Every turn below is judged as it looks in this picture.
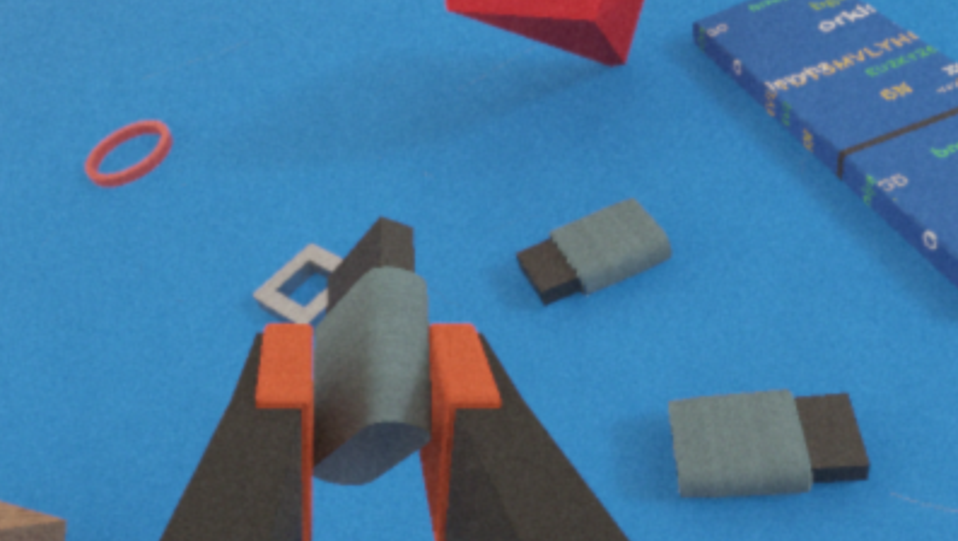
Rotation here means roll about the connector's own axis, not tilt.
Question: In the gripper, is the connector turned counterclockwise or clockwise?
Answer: clockwise
